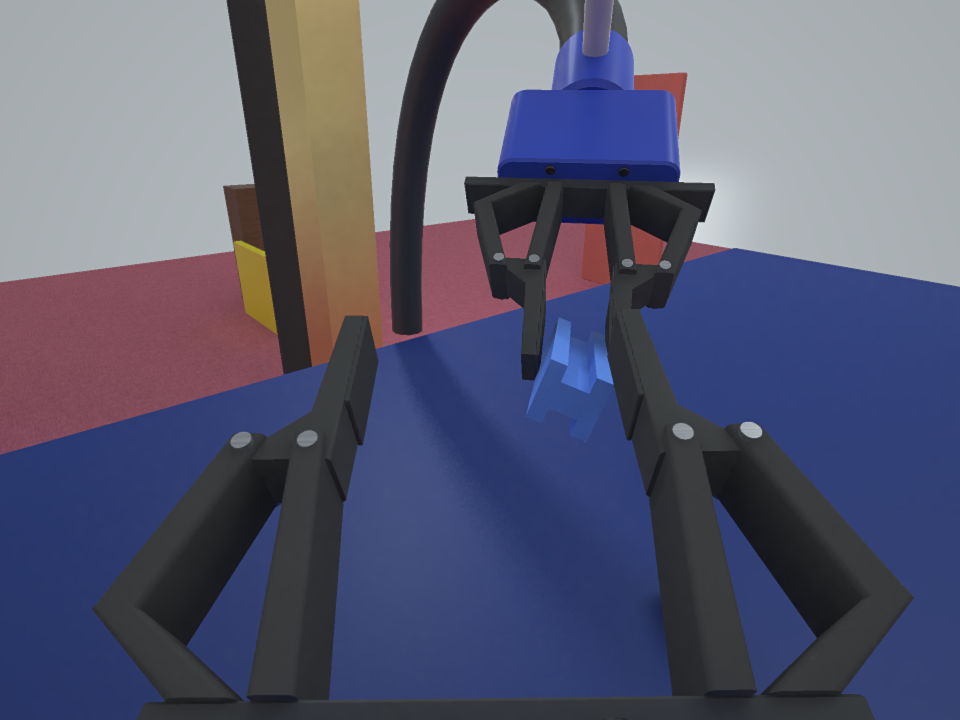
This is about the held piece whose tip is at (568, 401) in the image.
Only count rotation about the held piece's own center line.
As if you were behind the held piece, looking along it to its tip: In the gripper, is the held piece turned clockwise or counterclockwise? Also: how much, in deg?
19° counterclockwise
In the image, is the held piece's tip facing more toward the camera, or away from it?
toward
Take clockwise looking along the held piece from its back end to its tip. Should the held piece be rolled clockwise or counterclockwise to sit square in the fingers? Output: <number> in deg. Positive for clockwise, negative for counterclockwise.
+19
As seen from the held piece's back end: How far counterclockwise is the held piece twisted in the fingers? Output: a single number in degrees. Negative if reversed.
+19
